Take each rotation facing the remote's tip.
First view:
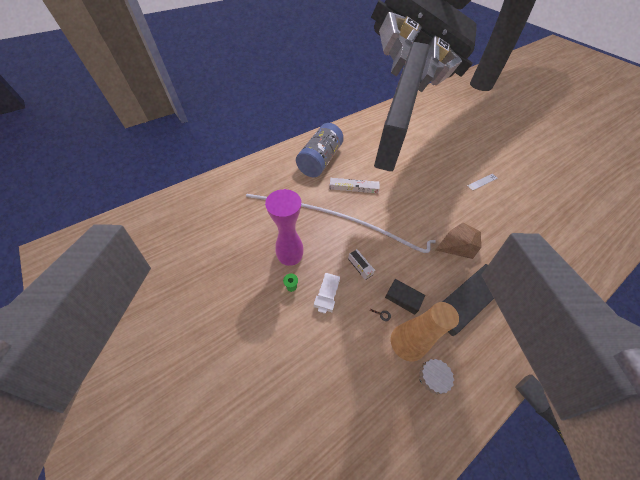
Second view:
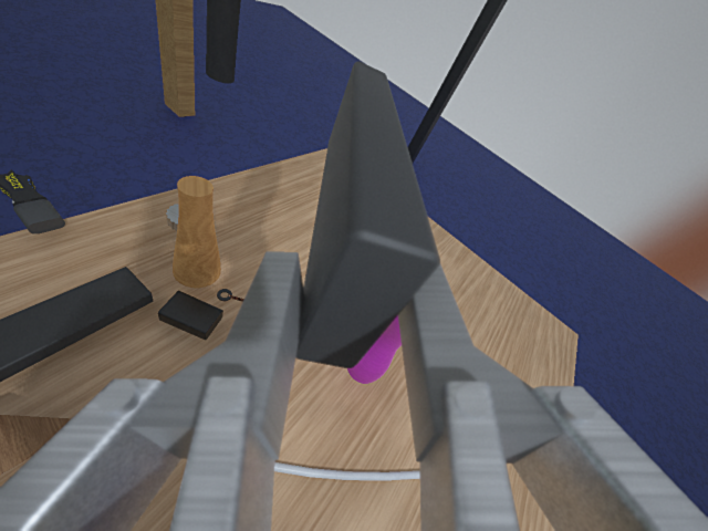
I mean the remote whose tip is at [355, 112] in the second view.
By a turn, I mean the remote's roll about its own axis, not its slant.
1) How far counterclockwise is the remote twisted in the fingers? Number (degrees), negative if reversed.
19.9
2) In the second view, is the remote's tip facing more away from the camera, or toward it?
Away
